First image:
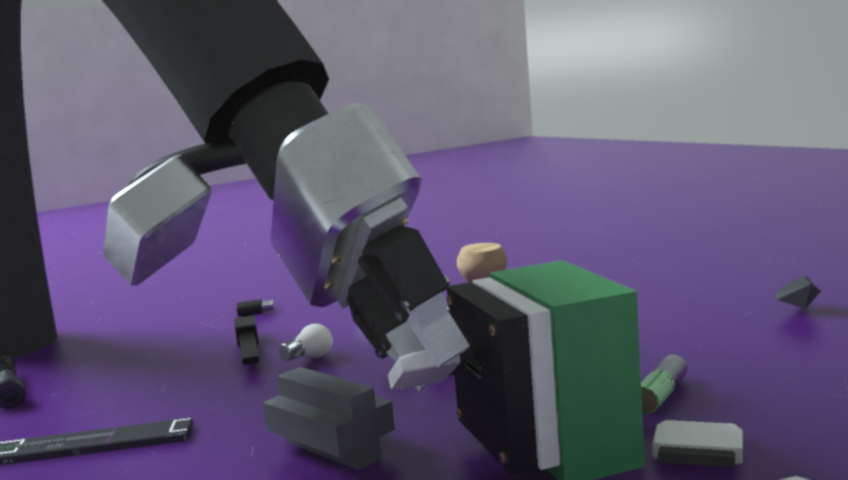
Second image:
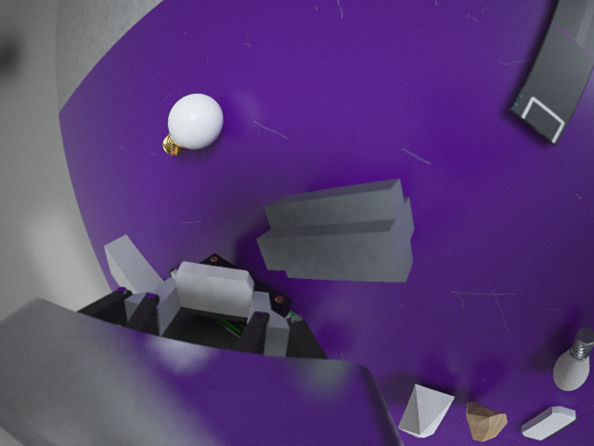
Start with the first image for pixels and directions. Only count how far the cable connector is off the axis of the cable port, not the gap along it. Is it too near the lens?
Yes

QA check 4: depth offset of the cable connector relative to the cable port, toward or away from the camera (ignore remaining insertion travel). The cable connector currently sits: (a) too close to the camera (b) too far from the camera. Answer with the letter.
a
